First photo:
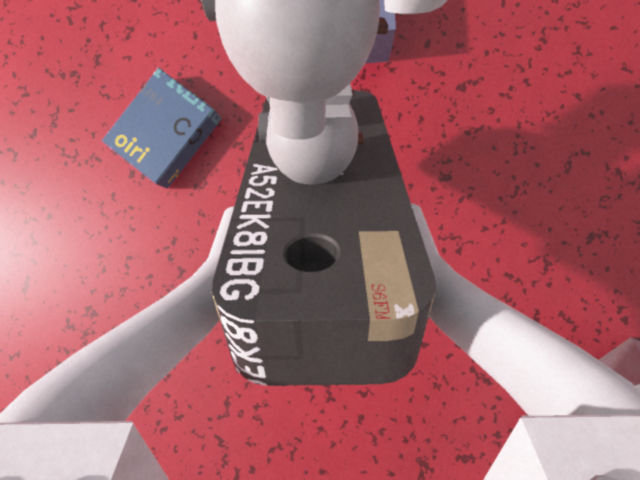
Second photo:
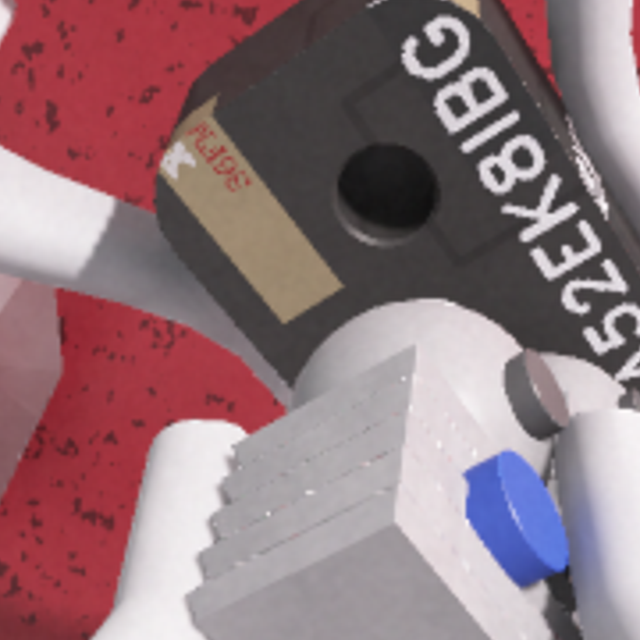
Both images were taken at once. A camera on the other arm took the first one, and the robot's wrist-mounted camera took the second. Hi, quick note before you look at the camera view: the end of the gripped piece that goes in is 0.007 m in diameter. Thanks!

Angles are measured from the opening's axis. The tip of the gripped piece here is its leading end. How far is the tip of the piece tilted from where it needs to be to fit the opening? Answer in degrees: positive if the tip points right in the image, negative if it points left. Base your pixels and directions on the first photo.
-3°
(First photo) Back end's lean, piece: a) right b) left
a
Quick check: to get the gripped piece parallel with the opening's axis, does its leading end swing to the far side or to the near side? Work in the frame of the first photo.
near side
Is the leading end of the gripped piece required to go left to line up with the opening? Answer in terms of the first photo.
no
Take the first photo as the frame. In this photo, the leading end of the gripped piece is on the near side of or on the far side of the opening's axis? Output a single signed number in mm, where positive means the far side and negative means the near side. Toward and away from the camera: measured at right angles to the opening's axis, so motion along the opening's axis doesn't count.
+4.6
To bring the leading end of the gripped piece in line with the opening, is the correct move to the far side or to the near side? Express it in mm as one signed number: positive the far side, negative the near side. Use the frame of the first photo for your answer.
-4.6
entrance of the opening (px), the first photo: (311, 251)
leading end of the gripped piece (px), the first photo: (298, 127)
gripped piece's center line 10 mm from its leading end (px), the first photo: (298, 45)
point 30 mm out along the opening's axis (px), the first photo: (302, 32)
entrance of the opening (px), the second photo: (386, 196)
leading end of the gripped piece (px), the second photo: (431, 339)
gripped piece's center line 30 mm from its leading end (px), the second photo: (399, 611)
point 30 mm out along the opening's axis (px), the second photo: (377, 391)
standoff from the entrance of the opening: 17.9 mm
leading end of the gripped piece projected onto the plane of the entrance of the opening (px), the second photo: (429, 231)
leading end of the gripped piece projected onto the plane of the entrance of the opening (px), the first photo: (304, 233)
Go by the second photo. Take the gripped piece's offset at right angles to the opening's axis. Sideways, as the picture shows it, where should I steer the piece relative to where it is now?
Further left
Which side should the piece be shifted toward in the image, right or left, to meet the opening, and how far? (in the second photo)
Left, 3.6 mm
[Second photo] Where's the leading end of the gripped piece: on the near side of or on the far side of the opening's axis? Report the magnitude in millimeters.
far side, 3.0 mm
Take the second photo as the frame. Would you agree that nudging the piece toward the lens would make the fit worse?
No
